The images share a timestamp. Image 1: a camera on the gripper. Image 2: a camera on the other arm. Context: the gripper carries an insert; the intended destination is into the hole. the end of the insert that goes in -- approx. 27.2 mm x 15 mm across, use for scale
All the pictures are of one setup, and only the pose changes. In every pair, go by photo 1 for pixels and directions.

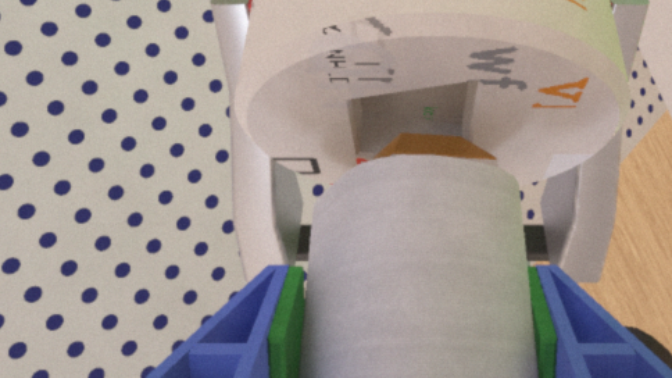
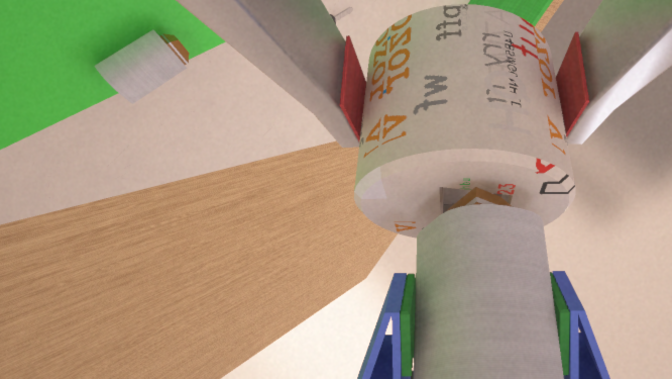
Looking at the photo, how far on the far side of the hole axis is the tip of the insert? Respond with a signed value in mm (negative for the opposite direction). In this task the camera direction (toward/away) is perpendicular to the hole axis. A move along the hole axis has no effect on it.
7.3
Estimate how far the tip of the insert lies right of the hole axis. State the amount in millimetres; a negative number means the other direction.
-0.1
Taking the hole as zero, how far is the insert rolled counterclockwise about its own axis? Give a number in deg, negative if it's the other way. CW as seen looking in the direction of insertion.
-26
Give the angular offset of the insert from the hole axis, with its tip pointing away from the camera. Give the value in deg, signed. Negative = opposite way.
0
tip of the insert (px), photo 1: (412, 149)
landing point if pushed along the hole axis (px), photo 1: (412, 148)
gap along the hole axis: 0.2 mm

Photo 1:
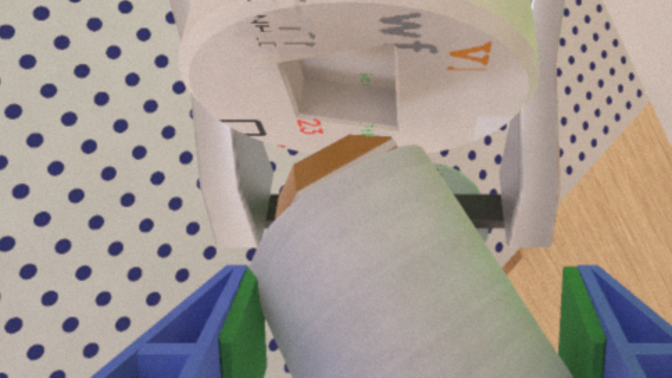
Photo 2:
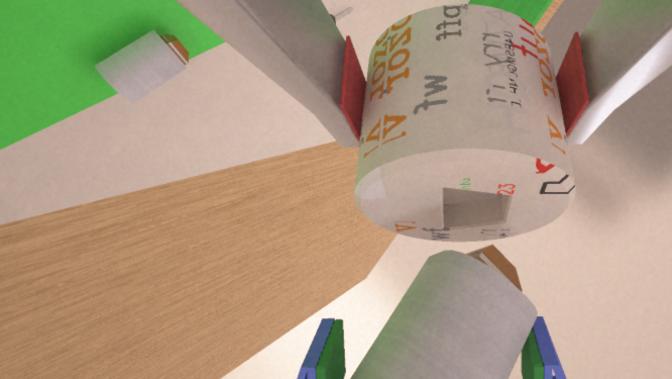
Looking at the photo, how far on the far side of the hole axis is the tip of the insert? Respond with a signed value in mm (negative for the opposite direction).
0.8
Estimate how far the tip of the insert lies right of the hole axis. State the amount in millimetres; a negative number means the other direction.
-4.3
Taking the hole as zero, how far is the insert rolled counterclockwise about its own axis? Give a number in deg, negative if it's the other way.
-23
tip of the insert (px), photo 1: (311, 170)
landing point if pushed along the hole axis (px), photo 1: (318, 93)
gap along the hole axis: 13.7 mm

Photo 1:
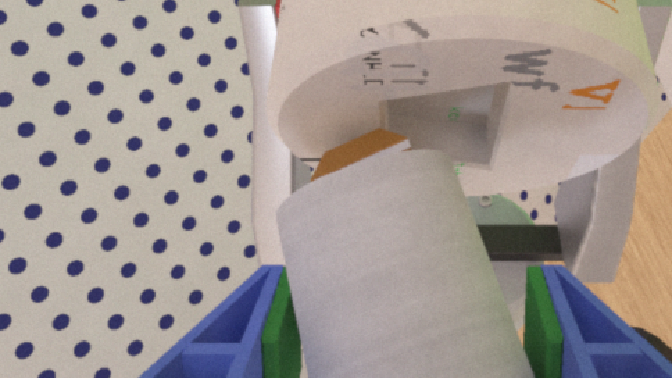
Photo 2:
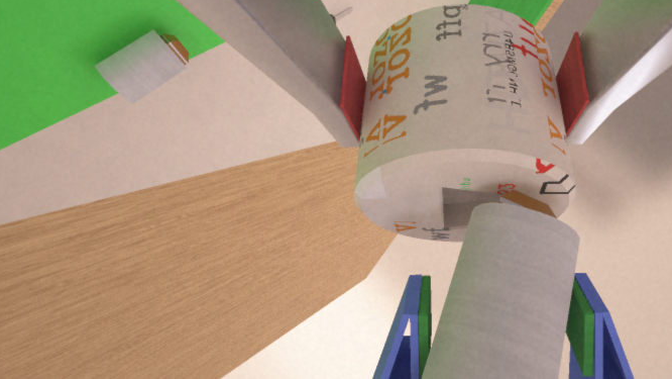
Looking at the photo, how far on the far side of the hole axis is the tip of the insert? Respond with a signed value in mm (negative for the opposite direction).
6.4
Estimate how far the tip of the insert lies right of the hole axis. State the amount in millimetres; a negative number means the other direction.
-14.1
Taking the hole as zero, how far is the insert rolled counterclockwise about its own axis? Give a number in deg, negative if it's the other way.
0
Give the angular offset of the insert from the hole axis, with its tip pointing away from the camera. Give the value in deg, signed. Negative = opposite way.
0
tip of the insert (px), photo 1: (354, 156)
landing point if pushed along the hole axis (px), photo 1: (355, 146)
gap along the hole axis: 1.7 mm
